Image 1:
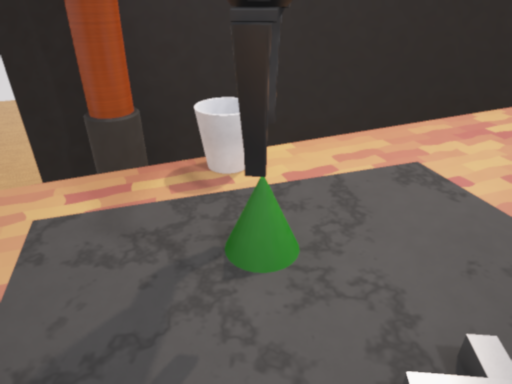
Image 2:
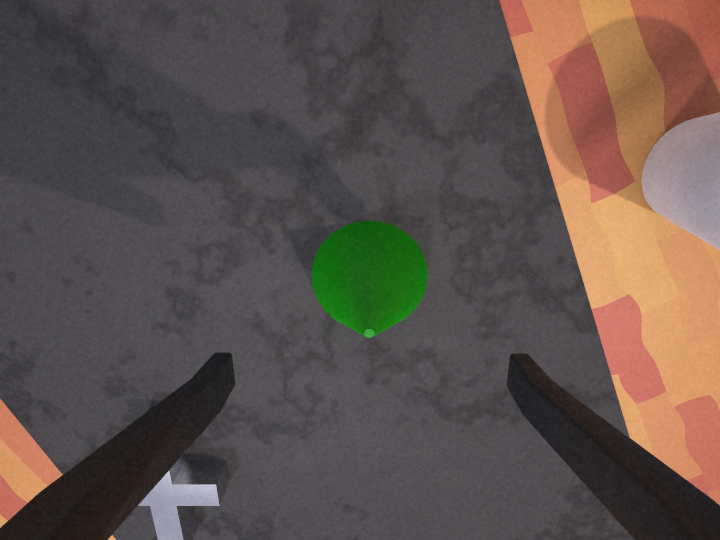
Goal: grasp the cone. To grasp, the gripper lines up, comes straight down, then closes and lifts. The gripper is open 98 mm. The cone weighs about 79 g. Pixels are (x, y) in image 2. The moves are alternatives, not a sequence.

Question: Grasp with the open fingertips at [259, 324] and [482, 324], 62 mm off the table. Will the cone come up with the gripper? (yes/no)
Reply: yes

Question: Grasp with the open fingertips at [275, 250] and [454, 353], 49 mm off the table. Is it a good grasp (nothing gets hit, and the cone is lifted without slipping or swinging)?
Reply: Yes

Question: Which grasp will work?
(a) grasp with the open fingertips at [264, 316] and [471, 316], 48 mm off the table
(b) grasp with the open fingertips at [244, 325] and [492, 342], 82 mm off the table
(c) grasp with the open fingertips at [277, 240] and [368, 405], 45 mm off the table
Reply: (a)

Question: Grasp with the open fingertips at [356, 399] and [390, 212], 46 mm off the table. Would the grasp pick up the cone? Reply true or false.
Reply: true

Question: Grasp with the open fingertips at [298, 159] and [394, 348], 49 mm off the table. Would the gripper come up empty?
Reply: No

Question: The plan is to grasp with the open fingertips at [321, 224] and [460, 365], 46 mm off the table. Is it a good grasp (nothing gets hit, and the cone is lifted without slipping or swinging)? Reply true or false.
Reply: false
